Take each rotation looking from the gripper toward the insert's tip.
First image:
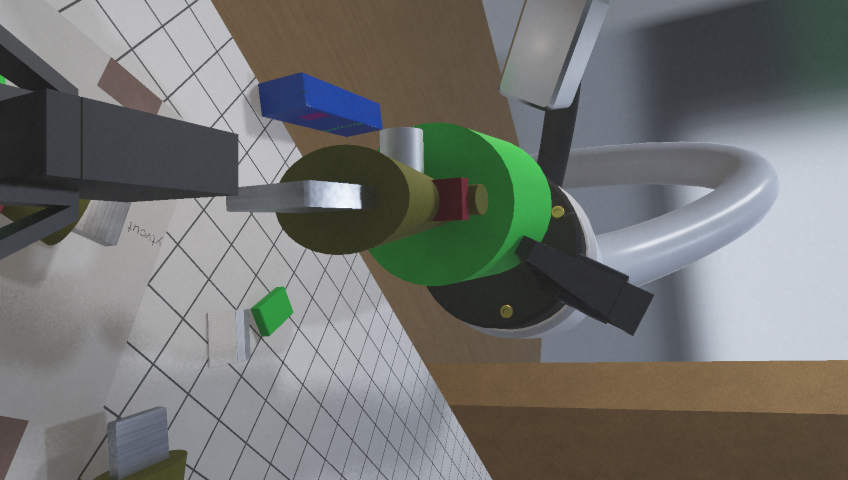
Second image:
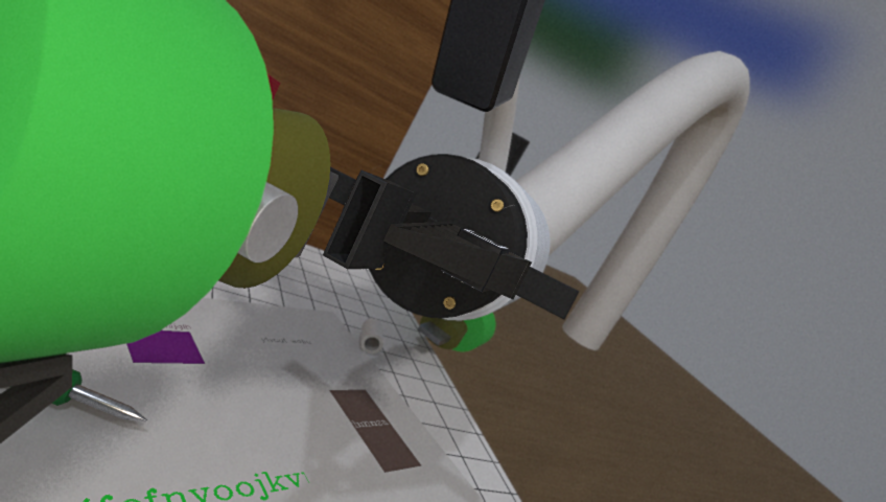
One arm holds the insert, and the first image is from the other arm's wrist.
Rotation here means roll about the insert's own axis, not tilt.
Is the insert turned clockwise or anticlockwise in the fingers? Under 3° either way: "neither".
clockwise
